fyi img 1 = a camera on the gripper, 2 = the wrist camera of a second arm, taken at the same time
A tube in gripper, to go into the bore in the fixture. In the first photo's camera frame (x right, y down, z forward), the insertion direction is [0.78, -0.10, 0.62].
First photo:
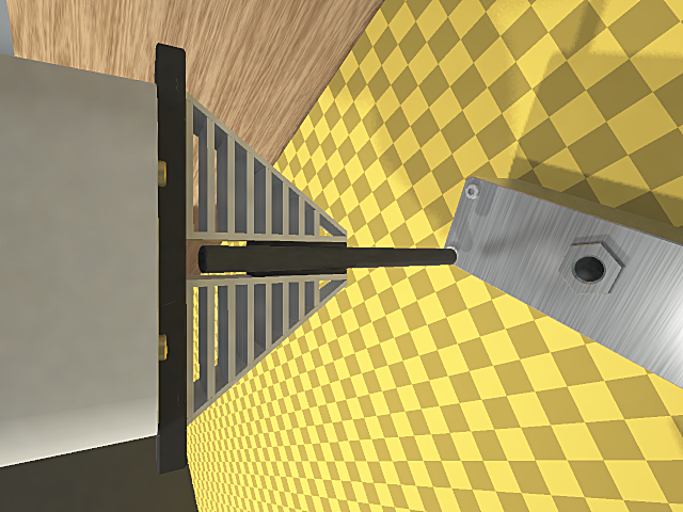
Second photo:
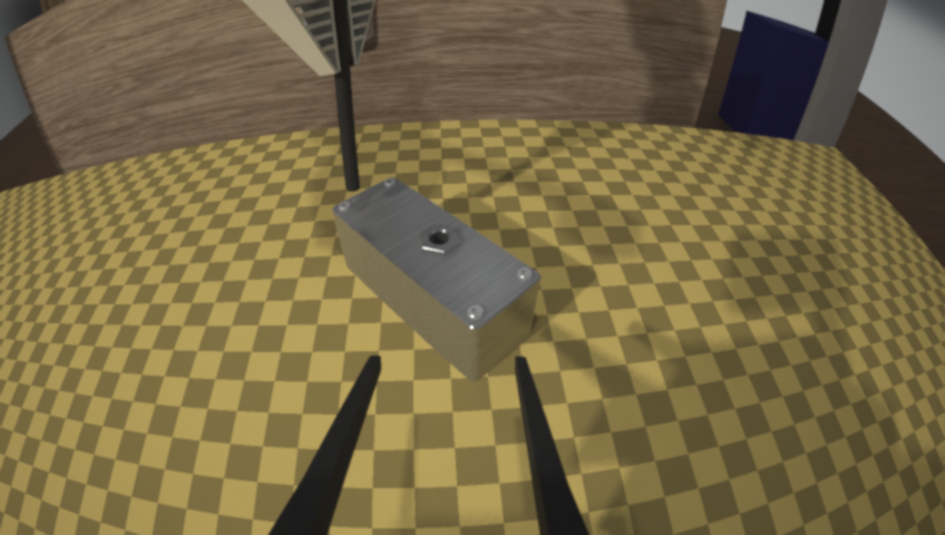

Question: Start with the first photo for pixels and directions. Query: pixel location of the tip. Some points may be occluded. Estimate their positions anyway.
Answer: (449, 256)
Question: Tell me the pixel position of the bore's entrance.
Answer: (588, 269)
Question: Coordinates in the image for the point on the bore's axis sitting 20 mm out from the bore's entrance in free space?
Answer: (563, 277)
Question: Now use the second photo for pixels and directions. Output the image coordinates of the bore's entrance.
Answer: (439, 236)
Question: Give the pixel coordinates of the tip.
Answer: (353, 188)
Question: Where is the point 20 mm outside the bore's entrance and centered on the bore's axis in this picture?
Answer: (437, 198)
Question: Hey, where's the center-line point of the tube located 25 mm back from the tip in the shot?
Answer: (347, 137)
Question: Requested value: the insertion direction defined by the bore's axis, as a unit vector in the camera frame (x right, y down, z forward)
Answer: [-0.01, 0.70, 0.71]
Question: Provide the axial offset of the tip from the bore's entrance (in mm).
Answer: 11.2
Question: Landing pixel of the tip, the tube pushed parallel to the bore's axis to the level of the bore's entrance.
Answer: (356, 207)
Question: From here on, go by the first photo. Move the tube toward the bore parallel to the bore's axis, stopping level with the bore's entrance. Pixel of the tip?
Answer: (465, 253)
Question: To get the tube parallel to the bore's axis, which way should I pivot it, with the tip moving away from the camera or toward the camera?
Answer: toward
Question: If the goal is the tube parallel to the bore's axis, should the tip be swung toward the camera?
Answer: yes
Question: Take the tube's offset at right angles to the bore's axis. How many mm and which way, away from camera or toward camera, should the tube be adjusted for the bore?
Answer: 41.8 mm toward the camera.
